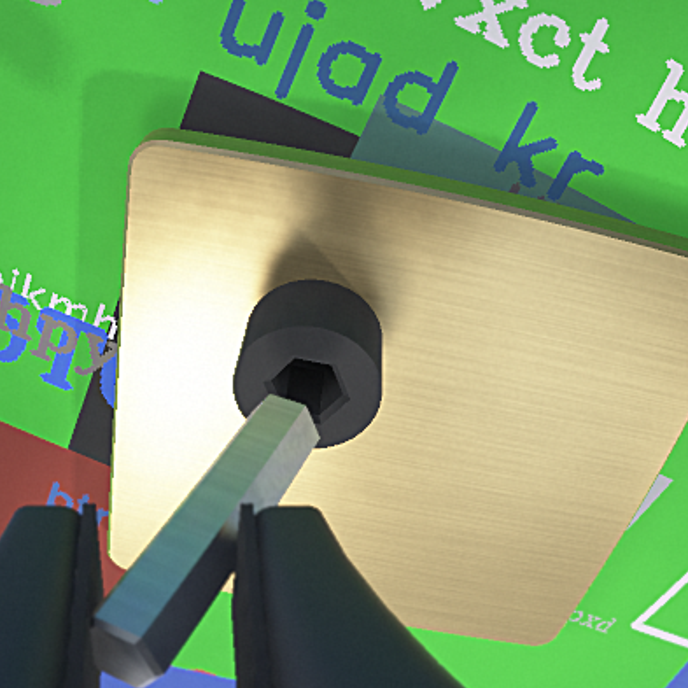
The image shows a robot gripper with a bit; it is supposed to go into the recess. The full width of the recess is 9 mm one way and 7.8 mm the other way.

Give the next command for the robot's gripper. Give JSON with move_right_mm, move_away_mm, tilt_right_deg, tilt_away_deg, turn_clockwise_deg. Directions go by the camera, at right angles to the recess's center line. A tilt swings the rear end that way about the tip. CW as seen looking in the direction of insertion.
{"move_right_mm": 1.8, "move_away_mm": 0.8, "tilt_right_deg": 16, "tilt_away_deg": 1, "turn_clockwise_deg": 5}
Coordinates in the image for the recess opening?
[306, 390]
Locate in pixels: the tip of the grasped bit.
[286, 423]
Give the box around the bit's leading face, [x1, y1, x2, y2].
[257, 397, 315, 449]
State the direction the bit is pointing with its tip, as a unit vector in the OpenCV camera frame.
[0.49, -0.48, 0.73]
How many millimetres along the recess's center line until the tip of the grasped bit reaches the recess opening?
7.9 mm
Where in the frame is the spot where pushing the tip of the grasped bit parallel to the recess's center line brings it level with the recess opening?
[292, 383]
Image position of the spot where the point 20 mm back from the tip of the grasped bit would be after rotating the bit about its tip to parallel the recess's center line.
[262, 554]
